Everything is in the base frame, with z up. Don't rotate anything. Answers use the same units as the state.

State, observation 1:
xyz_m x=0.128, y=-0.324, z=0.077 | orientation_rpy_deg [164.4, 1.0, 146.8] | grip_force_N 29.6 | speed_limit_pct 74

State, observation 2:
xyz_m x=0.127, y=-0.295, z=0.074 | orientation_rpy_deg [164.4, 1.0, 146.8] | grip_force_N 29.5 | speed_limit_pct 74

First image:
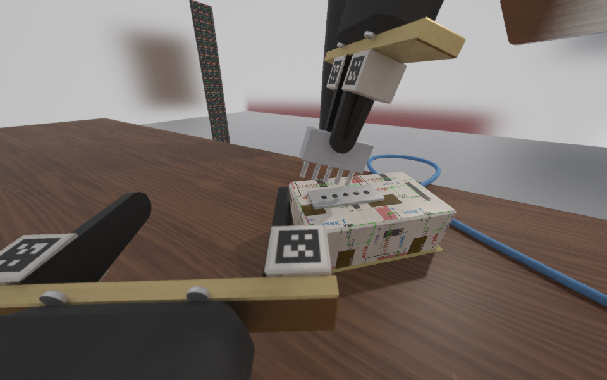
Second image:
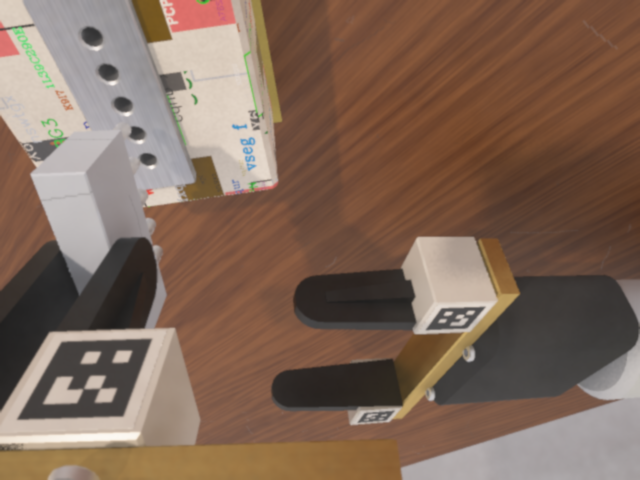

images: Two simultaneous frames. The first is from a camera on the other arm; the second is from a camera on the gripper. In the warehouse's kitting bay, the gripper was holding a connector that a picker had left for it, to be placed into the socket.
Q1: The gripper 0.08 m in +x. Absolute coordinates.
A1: x=0.207, y=-0.295, z=0.074
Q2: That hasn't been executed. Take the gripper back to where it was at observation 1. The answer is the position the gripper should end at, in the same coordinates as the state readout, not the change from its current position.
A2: x=0.128, y=-0.324, z=0.077
